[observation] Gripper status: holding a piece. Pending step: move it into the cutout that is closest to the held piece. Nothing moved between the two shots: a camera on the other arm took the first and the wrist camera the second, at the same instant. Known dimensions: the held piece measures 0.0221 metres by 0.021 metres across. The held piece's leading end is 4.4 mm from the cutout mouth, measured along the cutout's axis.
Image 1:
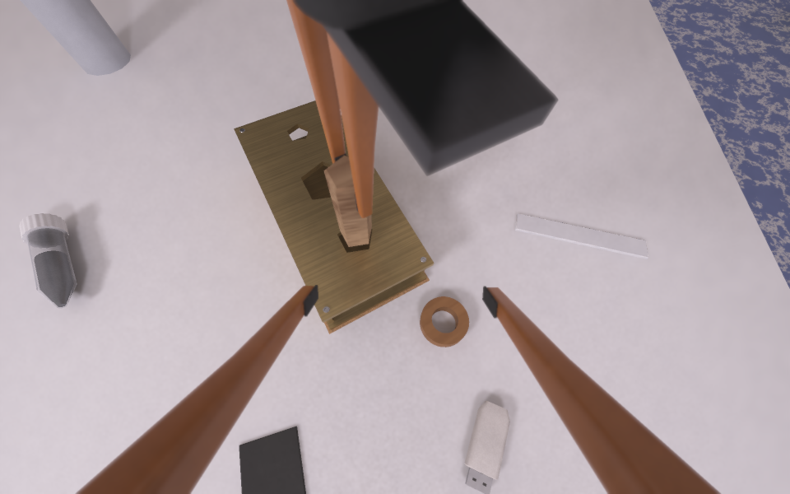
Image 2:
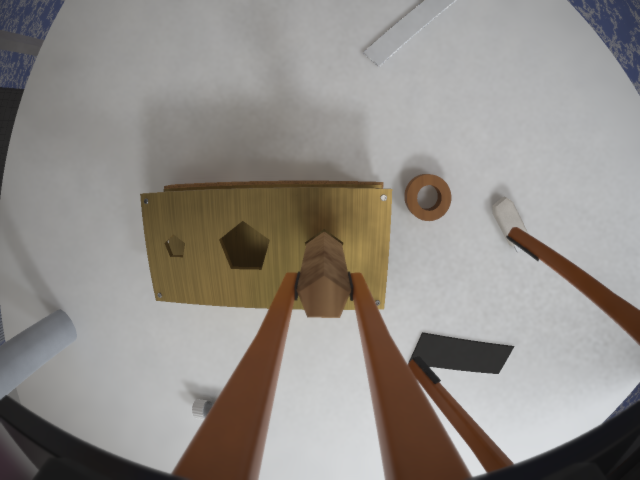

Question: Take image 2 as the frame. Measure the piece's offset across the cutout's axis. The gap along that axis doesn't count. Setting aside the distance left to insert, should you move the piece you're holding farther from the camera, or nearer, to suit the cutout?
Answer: Farther
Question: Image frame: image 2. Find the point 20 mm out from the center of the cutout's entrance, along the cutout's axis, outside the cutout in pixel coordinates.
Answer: (324, 258)
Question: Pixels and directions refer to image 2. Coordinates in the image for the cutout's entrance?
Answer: (324, 248)
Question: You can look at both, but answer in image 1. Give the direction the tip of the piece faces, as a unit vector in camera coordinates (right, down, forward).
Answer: [-0.05, 0.38, 0.92]
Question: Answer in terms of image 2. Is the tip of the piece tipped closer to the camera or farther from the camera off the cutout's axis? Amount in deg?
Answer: 0°
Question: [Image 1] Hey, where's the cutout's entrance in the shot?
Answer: (355, 237)
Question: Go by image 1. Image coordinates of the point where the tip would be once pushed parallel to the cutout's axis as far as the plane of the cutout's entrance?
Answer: (357, 236)
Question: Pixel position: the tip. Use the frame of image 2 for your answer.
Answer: (324, 249)
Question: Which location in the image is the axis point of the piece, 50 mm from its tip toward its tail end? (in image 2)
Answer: (323, 280)
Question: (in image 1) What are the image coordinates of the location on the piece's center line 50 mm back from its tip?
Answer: (350, 194)
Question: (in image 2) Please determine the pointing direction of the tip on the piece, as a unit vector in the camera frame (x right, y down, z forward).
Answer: [0.02, -0.24, 0.97]
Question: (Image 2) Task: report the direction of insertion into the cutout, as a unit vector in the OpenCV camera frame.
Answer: [0.02, -0.24, 0.97]
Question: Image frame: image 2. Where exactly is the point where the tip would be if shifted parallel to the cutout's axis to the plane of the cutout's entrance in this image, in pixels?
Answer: (324, 247)
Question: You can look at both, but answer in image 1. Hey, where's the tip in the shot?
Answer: (356, 233)
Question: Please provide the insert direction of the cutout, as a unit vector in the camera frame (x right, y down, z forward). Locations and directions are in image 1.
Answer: [-0.05, 0.38, 0.92]
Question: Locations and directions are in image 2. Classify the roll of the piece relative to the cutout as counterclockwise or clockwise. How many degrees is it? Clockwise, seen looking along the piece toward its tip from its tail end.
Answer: 0°
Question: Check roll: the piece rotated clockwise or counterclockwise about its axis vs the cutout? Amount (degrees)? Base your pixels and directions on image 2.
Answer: 0°
